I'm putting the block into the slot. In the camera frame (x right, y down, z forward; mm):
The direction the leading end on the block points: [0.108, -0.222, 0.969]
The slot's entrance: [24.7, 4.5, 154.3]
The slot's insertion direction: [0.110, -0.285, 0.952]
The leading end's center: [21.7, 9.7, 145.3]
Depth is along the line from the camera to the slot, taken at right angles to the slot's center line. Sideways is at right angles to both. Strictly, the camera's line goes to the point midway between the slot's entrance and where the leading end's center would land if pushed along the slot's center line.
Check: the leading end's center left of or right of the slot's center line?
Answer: left

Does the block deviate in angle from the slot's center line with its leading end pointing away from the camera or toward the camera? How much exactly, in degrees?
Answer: away, 4 degrees

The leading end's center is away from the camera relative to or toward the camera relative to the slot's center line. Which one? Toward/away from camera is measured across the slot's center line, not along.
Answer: away

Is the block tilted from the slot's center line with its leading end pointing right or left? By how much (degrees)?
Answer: left, 1 degree
